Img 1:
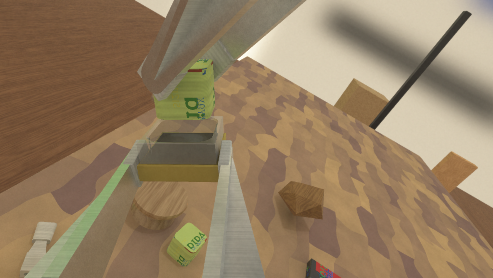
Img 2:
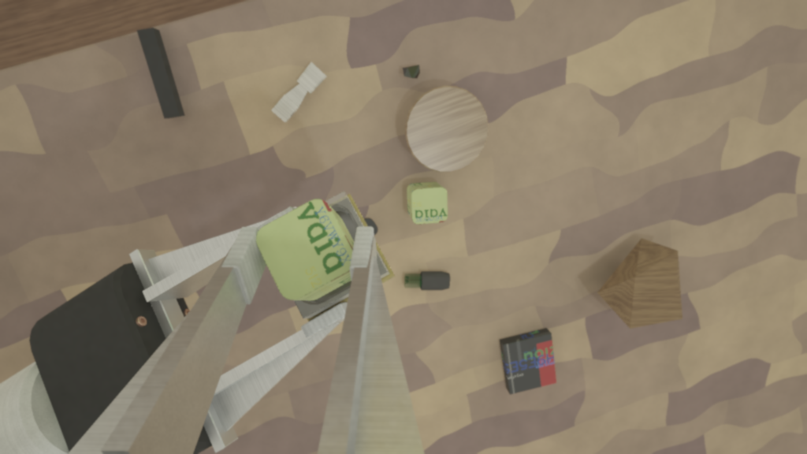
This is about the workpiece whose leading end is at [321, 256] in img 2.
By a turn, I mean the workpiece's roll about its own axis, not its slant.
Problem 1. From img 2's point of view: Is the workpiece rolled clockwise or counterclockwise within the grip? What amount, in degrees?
29 degrees counterclockwise
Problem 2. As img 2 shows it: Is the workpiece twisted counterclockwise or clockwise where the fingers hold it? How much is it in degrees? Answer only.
29 degrees counterclockwise
